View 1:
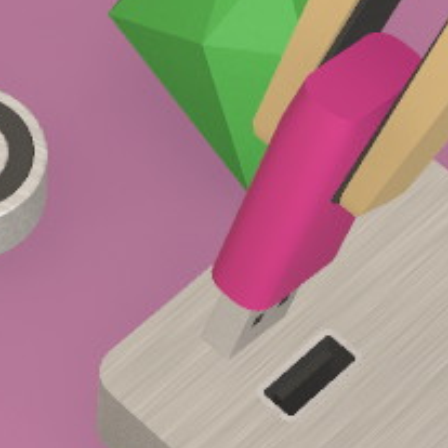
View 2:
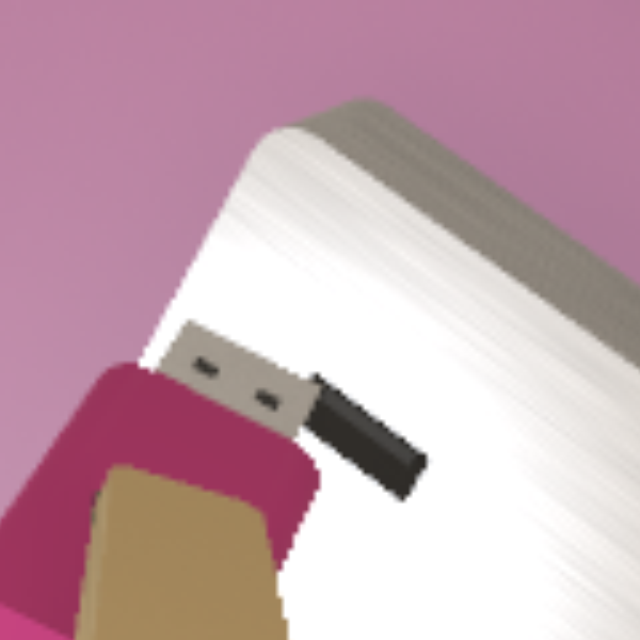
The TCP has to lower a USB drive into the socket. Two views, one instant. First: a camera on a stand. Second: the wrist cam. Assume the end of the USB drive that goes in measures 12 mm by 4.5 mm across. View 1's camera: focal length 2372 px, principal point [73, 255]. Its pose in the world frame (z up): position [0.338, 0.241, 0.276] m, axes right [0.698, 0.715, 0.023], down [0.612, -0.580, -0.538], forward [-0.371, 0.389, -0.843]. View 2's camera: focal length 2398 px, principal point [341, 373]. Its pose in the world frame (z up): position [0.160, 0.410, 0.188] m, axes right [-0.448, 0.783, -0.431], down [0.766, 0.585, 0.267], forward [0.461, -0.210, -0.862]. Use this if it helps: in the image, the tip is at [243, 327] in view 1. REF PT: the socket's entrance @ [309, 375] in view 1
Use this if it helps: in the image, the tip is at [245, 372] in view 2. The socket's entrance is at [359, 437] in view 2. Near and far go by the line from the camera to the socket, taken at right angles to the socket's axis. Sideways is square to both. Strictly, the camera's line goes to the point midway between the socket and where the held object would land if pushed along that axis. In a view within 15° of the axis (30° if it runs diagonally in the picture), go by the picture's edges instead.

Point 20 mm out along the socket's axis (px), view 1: [327, 293]
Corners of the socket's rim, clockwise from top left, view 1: [261, 392], [328, 333], [357, 358], [290, 418]
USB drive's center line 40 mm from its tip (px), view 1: [352, 101]
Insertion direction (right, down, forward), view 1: [-0.02, 0.54, 0.84]
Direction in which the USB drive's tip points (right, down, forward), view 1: [-0.25, 0.64, 0.72]
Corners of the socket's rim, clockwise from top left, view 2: [314, 370], [432, 458], [404, 503], [288, 416]
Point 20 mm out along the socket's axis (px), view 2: [249, 512]
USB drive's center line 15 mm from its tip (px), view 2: [192, 464]
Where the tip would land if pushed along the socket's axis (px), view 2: [320, 329]
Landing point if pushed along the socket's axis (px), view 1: [234, 381]
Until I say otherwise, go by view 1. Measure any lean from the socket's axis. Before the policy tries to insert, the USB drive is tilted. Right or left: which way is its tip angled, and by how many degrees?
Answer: Left, 11 degrees
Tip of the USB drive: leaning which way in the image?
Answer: Left
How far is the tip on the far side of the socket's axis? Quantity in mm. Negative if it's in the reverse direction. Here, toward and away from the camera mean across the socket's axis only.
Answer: -3.0
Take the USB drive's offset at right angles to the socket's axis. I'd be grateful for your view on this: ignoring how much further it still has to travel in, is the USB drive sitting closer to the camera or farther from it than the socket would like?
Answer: closer
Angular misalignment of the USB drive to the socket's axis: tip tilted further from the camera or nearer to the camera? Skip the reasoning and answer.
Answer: Nearer
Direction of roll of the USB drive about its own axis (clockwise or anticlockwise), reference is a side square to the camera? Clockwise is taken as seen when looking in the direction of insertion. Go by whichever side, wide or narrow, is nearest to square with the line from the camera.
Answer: Clockwise
